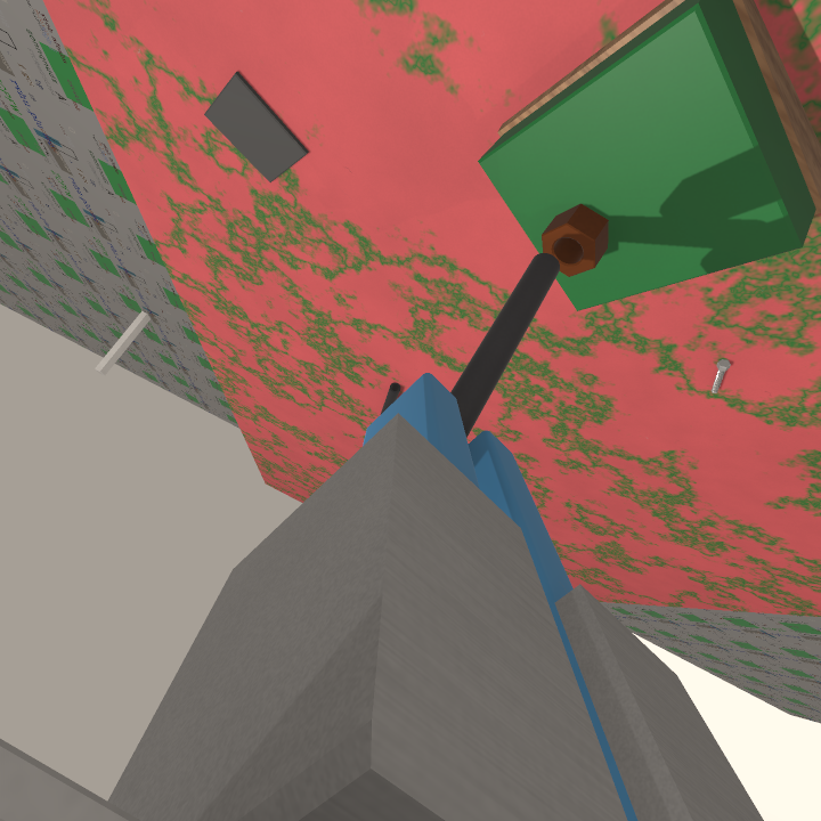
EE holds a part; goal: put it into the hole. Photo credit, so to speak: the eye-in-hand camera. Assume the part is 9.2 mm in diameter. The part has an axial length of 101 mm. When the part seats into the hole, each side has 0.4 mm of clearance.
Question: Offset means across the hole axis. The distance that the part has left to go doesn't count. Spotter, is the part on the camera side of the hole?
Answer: Yes
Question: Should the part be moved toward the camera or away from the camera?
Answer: away from the camera
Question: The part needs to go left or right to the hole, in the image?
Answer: Right
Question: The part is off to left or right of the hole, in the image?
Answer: Left
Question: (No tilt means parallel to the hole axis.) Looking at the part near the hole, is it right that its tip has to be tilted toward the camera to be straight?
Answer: Yes
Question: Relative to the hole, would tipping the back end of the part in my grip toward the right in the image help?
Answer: No
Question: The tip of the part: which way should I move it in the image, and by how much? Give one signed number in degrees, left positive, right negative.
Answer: -4°
